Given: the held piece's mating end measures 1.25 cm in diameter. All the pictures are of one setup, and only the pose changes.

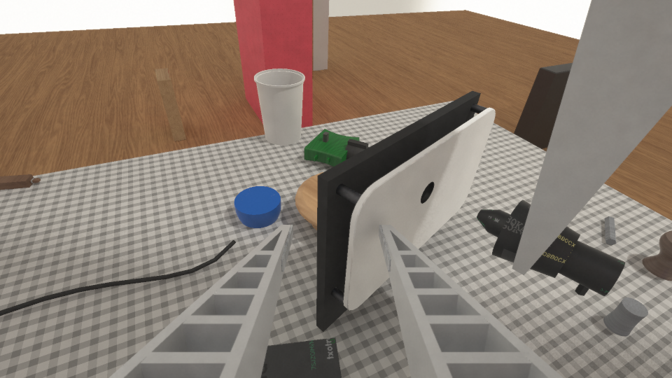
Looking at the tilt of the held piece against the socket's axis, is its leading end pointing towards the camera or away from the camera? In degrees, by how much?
2° away
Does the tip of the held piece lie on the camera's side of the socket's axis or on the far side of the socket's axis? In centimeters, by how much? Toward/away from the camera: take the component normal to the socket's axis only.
0.2 cm to the camera's side
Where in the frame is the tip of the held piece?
(479, 213)
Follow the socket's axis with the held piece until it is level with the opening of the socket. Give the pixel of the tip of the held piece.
(428, 188)

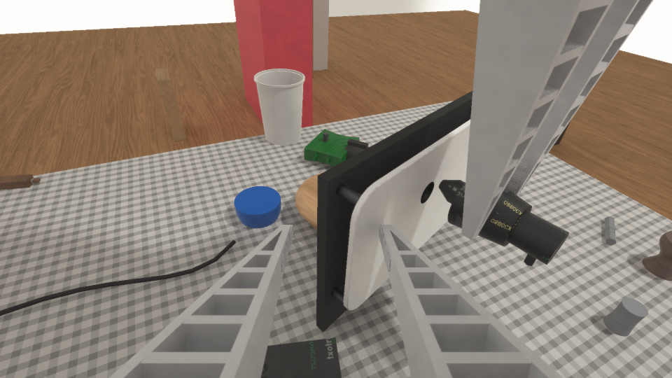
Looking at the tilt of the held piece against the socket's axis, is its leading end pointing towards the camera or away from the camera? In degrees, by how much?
4° away
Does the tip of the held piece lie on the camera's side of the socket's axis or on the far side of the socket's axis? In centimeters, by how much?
0.9 cm to the camera's side
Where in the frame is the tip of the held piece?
(441, 184)
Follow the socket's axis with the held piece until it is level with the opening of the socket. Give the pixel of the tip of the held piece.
(429, 177)

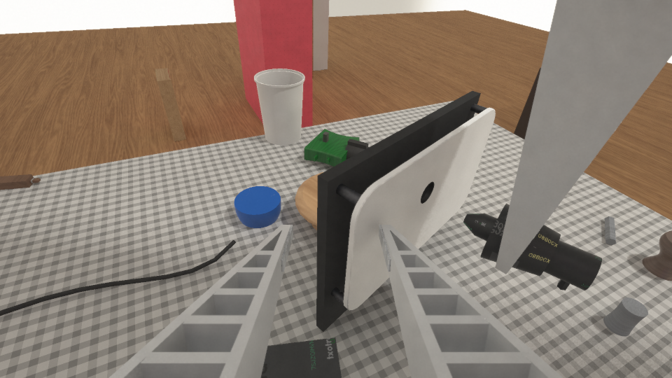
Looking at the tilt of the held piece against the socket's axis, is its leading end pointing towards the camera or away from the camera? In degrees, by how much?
4° towards
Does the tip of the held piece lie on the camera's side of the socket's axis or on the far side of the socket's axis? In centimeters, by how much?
0.2 cm to the far side
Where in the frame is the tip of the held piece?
(465, 218)
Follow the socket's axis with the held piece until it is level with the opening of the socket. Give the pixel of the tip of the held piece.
(426, 197)

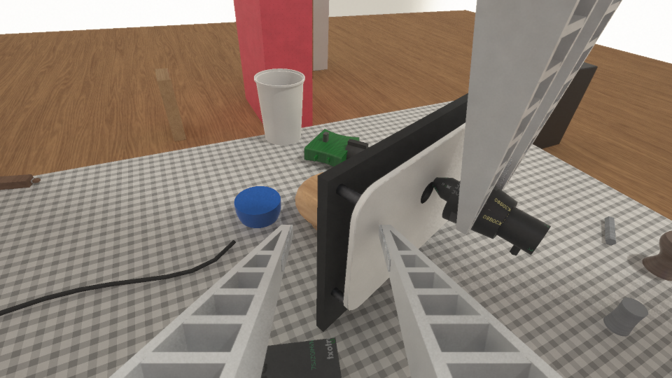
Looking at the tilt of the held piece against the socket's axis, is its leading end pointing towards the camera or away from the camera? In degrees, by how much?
2° towards
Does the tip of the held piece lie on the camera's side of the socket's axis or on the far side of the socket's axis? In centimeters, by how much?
0.1 cm to the far side
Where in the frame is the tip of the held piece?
(434, 181)
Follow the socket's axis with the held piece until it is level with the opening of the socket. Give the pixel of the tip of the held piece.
(434, 180)

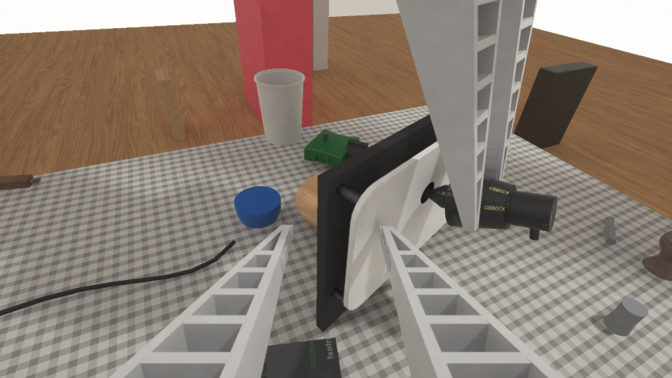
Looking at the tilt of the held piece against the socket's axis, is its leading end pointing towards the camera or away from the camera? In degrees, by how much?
7° away
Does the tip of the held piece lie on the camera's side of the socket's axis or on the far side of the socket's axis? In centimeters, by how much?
0.0 cm
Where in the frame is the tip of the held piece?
(430, 194)
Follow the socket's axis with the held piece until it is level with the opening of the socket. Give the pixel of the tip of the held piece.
(427, 192)

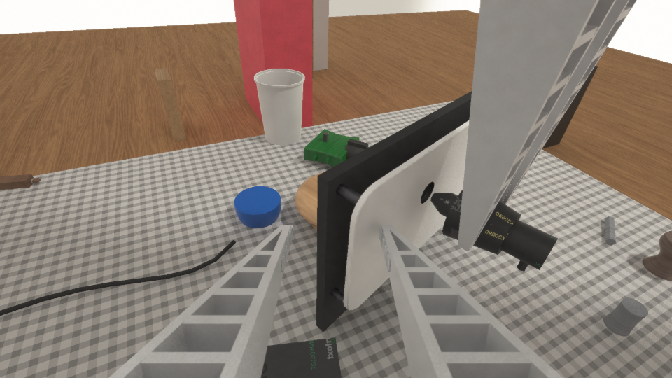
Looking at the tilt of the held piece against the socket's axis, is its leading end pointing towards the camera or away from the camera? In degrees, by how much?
0°
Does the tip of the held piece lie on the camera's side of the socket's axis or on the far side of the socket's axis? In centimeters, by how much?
0.5 cm to the camera's side
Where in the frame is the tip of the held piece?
(433, 196)
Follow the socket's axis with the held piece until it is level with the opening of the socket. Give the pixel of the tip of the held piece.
(424, 192)

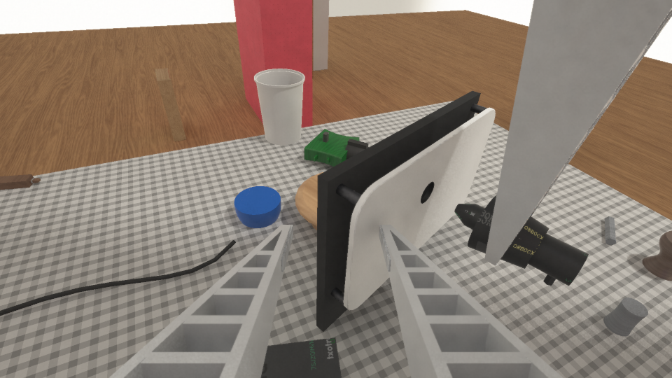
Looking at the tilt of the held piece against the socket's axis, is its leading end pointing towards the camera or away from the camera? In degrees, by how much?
0°
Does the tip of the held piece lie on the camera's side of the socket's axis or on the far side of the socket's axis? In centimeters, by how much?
0.0 cm
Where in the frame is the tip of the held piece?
(456, 207)
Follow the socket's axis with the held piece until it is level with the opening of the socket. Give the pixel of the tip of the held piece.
(427, 192)

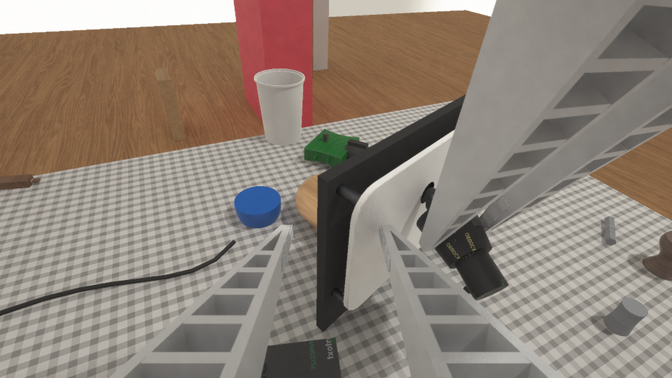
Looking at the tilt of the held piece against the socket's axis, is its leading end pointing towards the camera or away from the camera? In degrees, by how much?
9° away
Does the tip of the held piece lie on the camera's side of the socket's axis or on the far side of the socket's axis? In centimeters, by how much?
0.6 cm to the camera's side
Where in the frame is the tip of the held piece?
(429, 190)
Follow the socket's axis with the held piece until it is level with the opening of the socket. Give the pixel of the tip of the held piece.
(425, 188)
